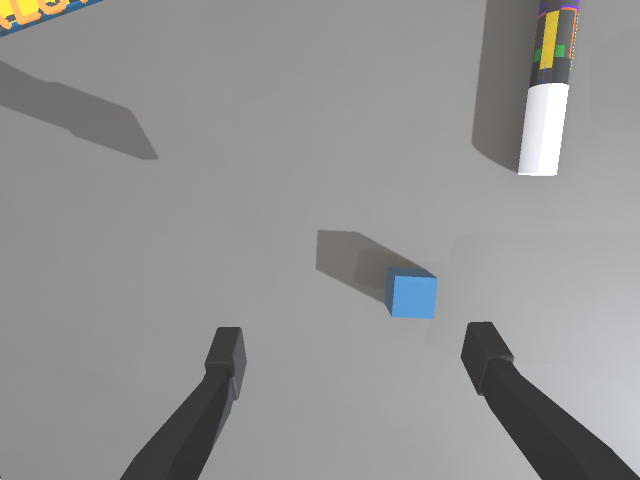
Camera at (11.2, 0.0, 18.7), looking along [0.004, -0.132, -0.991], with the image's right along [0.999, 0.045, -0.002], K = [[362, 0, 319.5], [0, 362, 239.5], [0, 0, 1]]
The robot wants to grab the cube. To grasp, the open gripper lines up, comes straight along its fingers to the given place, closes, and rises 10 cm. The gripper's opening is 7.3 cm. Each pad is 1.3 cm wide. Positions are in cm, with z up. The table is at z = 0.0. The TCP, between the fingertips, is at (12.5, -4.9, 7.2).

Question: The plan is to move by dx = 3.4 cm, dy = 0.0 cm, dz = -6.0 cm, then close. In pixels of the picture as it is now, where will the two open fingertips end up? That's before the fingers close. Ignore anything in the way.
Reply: (338, 297) and (484, 293)

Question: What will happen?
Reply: It's held firmly, and lifts cleanly.
